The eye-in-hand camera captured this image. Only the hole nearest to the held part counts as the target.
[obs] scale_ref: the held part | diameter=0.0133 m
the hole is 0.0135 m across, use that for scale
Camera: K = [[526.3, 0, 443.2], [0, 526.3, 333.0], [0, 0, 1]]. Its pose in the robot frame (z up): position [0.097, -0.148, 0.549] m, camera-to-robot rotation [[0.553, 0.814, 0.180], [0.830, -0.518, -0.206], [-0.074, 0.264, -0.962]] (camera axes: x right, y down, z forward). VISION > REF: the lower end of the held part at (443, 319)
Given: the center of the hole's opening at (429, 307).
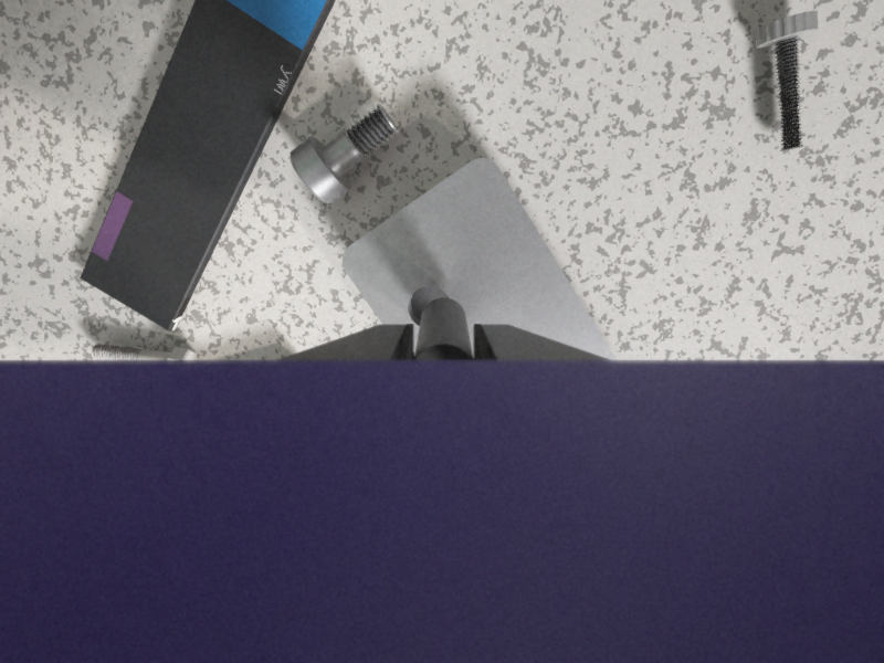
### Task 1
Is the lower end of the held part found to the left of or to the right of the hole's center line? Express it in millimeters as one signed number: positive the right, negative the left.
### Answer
5

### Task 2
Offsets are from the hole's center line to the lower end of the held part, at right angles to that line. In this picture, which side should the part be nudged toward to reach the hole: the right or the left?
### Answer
It should be nudged toward the left.

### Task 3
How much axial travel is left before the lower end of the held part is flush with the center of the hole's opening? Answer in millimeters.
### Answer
Can't tell exactly when looking along the axis: about 0 to 13 mm. A look from the side would settle it.

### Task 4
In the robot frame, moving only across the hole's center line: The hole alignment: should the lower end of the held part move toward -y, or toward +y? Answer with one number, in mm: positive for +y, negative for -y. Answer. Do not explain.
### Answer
-3

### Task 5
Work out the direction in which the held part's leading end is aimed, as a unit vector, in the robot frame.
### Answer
[-0.04, -0.06, -1.00]

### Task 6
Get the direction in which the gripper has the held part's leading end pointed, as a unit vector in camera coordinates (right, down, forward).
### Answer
[0.00, -0.27, 0.96]

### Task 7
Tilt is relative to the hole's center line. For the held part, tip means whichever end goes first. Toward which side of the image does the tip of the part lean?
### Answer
Left

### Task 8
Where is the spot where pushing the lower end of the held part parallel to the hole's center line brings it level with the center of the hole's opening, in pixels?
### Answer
(445, 313)

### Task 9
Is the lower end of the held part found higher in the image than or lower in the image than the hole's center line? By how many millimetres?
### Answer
2 mm lower

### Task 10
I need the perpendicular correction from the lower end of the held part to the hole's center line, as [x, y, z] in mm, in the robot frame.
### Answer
[-4.1, -3.1, 0.0]

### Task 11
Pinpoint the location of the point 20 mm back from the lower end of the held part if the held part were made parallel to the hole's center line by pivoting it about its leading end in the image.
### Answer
(437, 338)

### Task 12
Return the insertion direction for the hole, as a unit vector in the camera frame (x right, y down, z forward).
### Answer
[0.07, -0.26, 0.96]
